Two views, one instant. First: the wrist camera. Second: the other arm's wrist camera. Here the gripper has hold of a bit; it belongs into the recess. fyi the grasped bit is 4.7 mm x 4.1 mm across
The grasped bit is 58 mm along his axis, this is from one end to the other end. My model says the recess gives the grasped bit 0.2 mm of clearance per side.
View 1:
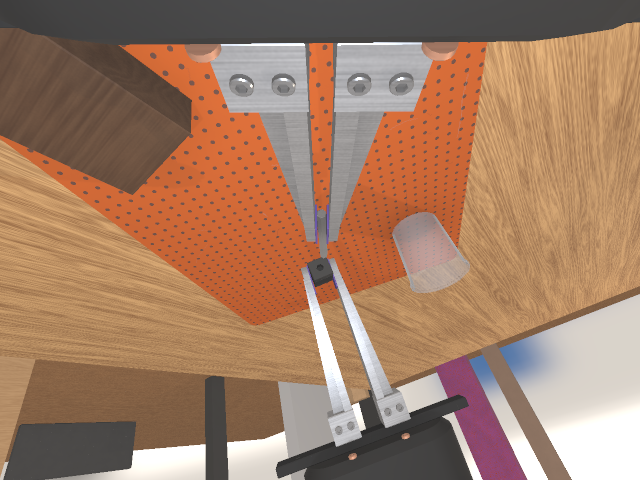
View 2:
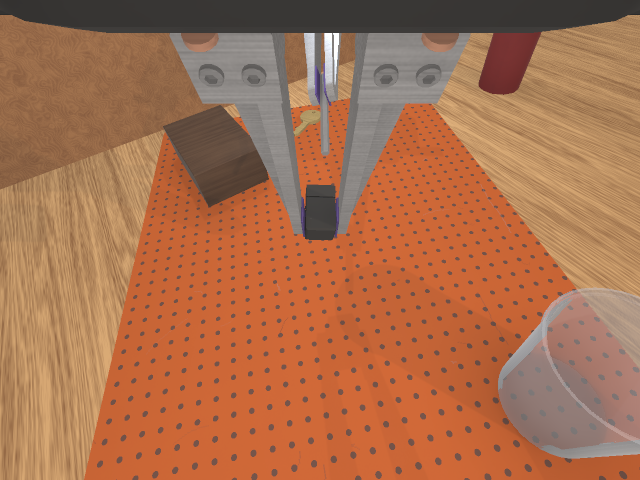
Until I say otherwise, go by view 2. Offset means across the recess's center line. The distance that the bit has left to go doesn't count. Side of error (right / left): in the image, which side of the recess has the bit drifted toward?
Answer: Right
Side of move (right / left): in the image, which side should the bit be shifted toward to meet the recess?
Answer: Left
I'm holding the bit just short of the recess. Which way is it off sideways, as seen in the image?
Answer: Right.
